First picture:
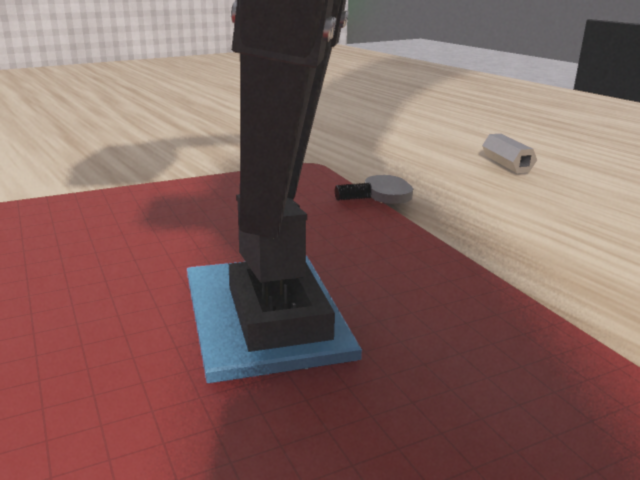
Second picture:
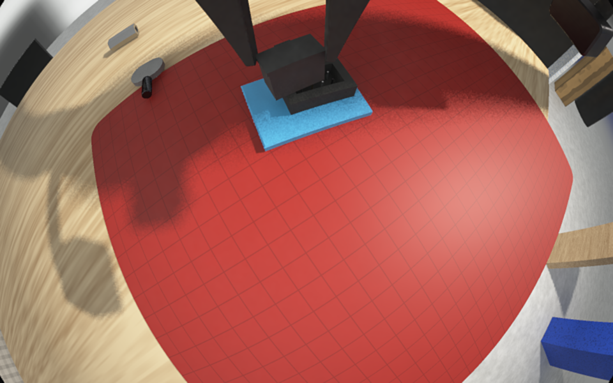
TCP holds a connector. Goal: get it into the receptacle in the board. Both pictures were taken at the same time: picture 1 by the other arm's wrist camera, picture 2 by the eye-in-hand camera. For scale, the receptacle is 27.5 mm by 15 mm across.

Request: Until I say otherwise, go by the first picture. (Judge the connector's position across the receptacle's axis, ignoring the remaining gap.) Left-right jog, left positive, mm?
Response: -2.2 mm

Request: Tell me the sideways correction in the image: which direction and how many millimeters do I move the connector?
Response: Right, 2.2 mm

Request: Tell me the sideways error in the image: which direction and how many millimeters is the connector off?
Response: Left, 2.2 mm

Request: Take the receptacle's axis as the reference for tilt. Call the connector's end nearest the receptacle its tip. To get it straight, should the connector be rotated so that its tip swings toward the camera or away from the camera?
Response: Away from the camera

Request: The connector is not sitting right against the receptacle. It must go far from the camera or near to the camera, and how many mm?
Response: Near to the camera, by 11.7 mm.

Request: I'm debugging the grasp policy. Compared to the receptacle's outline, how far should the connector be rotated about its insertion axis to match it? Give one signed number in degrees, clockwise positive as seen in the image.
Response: 5°

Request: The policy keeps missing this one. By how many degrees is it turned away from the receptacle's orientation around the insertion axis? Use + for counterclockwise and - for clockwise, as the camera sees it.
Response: 5°

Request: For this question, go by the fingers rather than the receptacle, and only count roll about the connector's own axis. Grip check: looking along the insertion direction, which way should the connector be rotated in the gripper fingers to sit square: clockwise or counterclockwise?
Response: Clockwise
